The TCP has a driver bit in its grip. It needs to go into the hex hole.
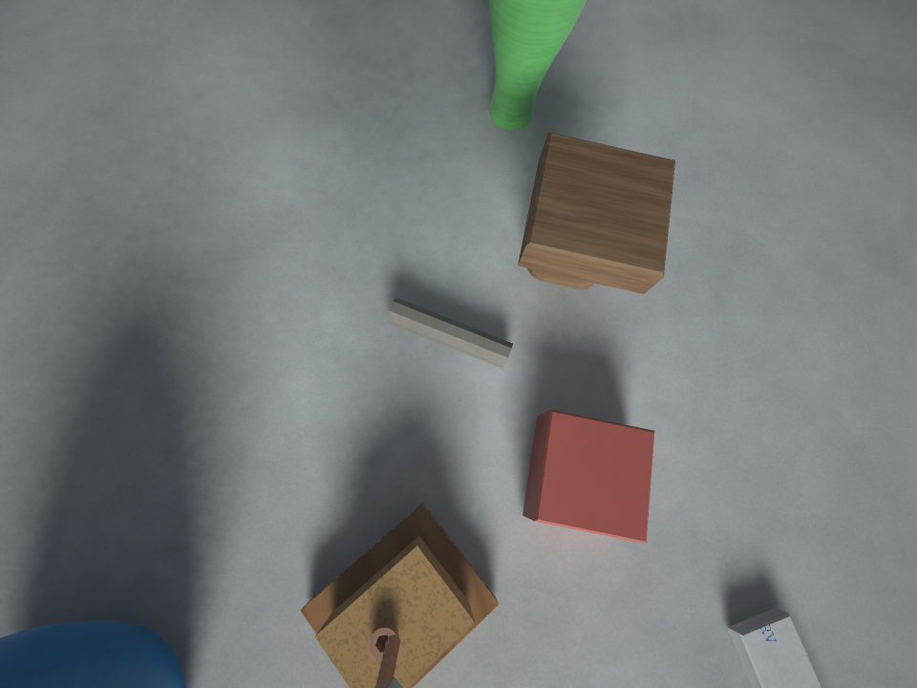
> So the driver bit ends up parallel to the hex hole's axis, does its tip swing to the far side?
Yes
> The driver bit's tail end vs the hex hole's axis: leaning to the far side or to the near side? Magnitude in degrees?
16 degrees to the far side
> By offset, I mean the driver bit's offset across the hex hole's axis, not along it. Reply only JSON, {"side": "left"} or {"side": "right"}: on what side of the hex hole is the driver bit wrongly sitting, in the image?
{"side": "right"}
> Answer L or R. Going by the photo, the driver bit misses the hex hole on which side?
R
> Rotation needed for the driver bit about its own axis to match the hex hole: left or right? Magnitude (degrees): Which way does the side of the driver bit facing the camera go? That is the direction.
2 degrees right
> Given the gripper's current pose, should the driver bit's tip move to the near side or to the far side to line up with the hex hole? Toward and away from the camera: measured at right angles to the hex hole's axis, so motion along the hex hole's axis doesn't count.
Far side
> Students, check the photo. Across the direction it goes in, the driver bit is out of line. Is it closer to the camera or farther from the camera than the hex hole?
Closer
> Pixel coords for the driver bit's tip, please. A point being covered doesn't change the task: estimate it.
[393, 641]
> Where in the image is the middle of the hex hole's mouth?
[383, 643]
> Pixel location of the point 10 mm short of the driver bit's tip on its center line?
[386, 672]
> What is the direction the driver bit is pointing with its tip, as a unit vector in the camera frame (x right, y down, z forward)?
[0.00, 0.00, 1.00]
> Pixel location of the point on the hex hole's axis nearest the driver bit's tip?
[376, 670]
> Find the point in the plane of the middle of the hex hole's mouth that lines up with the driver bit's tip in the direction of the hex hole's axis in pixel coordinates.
[398, 618]
